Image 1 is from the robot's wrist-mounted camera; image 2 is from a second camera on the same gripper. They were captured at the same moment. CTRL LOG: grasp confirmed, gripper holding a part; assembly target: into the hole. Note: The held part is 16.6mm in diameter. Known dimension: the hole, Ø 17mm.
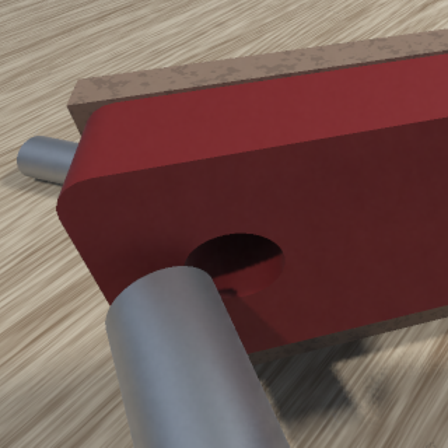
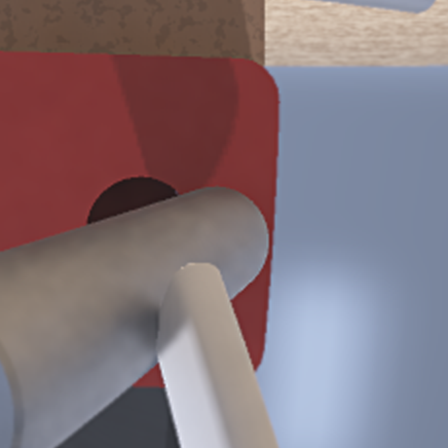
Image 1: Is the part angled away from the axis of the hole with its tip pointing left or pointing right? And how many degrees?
Left, 19 deg

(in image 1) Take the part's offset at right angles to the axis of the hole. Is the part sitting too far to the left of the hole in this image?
Yes

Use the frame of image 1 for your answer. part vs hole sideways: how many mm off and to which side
11 mm, left

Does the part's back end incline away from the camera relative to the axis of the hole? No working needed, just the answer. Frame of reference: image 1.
No

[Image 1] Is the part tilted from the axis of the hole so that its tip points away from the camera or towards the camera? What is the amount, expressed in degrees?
Away, 6 deg
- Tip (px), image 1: (163, 306)
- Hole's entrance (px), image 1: (235, 267)
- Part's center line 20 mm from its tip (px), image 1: (201, 414)
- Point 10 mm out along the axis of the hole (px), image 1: (236, 317)
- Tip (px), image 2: (215, 241)
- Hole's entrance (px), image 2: (139, 230)
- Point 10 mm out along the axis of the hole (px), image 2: (143, 238)
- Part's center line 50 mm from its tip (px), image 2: (114, 298)
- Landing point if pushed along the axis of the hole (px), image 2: (211, 236)
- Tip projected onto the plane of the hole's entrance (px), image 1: (166, 279)

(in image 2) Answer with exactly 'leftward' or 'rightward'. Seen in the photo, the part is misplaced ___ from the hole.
rightward

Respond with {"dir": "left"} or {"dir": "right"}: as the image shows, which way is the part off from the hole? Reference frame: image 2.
{"dir": "right"}
